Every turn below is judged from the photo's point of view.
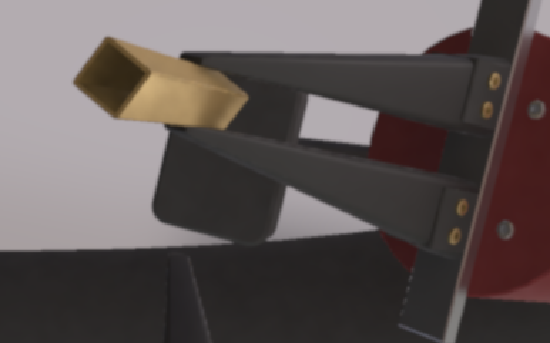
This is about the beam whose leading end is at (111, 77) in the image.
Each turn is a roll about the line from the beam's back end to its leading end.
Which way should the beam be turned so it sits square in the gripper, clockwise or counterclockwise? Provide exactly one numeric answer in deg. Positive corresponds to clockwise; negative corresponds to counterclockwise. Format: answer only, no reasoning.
-25.4
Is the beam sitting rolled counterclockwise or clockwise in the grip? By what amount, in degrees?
Clockwise, 25.4 deg
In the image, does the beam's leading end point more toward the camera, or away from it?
Toward
